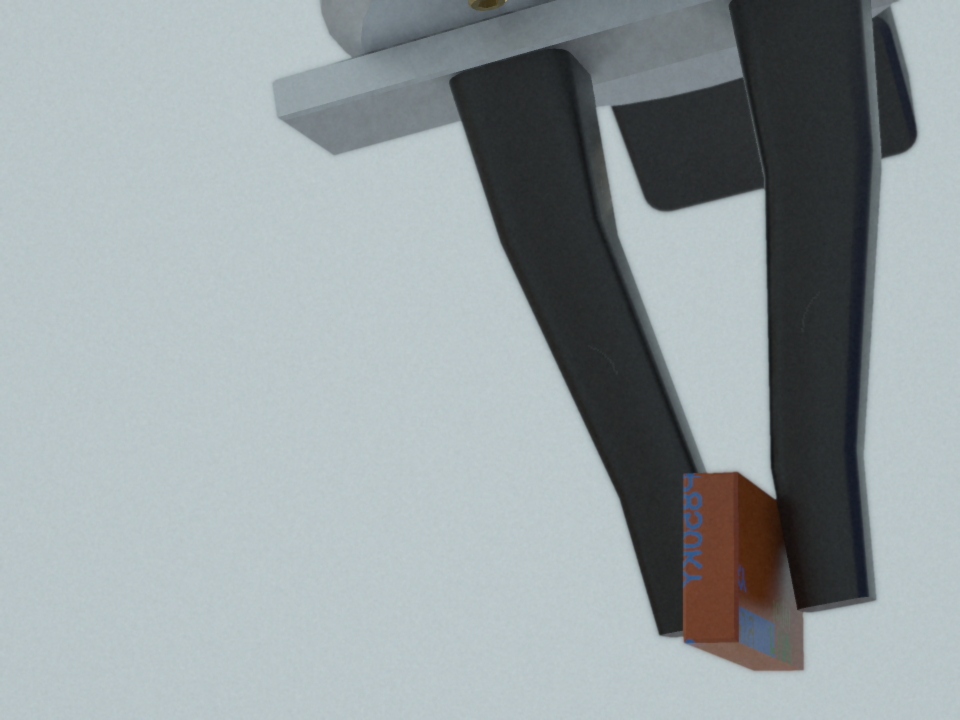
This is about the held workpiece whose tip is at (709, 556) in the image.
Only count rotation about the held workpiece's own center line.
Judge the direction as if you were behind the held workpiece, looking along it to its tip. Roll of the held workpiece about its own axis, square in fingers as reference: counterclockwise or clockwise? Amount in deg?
10° counterclockwise
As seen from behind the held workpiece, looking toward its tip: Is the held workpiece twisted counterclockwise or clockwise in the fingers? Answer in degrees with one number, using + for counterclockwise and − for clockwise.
10
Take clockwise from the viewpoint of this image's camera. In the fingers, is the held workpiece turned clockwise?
yes
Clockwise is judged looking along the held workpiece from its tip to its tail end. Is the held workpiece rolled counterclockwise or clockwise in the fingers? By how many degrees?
10° clockwise
